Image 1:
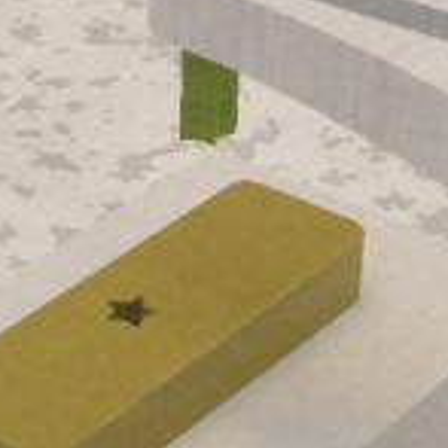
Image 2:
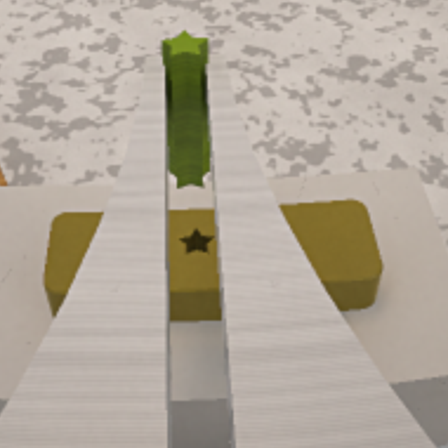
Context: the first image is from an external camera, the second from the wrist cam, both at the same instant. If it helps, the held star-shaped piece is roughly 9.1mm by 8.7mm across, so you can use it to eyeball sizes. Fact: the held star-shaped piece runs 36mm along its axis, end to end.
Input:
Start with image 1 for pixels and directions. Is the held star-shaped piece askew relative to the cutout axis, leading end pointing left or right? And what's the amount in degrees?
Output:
0.1° left
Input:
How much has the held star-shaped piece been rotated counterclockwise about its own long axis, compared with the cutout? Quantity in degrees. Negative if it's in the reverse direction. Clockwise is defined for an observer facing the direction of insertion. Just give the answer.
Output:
0.0
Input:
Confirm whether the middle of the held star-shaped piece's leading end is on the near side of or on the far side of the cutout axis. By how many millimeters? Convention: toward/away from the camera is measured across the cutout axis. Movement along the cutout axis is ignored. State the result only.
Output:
10 mm to the near side
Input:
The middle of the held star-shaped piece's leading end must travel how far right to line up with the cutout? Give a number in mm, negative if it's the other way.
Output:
-11
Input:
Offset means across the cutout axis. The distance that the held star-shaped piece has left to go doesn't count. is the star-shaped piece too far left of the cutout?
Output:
no
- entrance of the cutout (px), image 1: (130,310)
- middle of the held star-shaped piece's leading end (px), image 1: (205,132)
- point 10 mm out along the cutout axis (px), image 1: (131,260)
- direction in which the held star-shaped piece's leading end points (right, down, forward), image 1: [0.02, 0.83, 0.55]
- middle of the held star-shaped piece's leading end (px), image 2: (189,176)
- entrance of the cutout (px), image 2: (196,241)
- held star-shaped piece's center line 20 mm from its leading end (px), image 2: (187,106)
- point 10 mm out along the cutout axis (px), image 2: (195,217)
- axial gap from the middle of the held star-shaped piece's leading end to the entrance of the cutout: 40 mm
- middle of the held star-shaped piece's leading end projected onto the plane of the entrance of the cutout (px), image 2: (194,285)
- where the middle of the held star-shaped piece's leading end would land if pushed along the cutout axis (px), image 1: (197,345)
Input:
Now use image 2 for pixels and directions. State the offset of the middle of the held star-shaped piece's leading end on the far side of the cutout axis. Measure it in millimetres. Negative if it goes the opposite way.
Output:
-15
